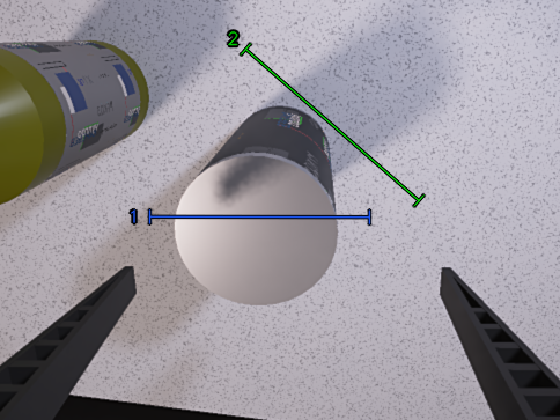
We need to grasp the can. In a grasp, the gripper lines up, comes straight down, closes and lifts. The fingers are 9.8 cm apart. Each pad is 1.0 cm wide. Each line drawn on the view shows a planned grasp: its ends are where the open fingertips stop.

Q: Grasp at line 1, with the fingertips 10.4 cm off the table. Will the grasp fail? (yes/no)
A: no
